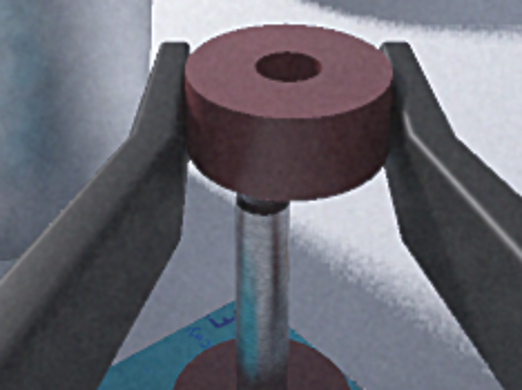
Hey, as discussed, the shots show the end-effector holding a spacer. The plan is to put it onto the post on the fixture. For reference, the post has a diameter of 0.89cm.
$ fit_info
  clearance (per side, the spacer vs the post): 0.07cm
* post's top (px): [262, 193]
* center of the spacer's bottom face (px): [287, 144]
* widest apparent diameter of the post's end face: 42 px
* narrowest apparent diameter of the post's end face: 24 px
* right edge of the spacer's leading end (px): [388, 146]
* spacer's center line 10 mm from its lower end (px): [288, 87]
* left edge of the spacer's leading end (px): [187, 142]
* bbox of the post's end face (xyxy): [241, 181, 284, 206]
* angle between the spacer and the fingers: 90°
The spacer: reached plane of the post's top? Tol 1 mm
no
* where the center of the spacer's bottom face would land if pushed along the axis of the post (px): [286, 194]
